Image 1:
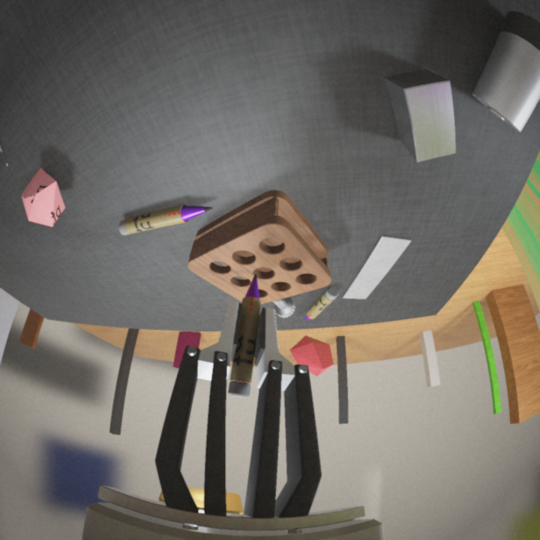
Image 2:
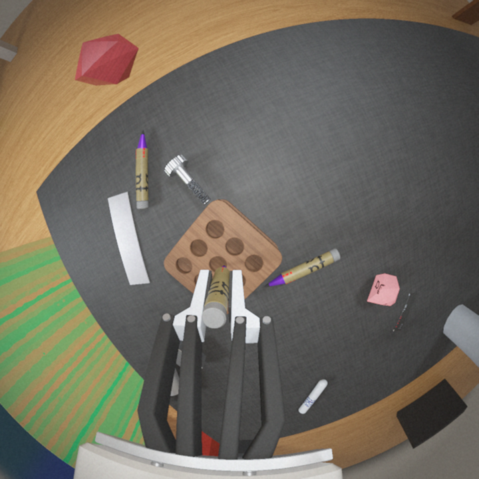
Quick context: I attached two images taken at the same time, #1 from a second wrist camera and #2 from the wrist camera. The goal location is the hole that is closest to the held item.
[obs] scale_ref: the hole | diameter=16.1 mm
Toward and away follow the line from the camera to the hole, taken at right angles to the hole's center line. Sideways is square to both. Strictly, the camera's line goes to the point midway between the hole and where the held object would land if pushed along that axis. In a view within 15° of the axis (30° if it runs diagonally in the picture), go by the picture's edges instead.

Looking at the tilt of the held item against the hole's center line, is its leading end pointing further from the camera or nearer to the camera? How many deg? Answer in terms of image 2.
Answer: Further, 1°
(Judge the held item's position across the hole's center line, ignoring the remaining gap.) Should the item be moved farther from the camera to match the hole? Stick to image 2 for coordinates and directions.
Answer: Yes
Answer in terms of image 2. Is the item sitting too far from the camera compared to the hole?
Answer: No
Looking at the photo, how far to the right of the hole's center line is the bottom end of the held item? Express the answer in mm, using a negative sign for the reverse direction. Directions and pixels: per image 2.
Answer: 5.6
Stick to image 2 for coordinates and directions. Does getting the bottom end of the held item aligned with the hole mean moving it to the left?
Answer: Yes
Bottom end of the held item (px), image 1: [255, 274]
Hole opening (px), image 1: [263, 273]
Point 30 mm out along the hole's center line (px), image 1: [261, 311]
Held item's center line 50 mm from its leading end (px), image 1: [246, 340]
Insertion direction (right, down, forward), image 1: [0.04, -0.83, 0.55]
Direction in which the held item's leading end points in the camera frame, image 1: [0.09, -0.83, 0.55]
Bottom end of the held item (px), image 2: [224, 265]
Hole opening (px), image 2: [217, 265]
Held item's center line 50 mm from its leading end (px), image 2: [219, 290]
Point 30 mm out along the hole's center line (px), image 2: [212, 277]
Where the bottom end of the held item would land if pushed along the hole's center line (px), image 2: [224, 265]
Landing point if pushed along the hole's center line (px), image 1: [255, 272]
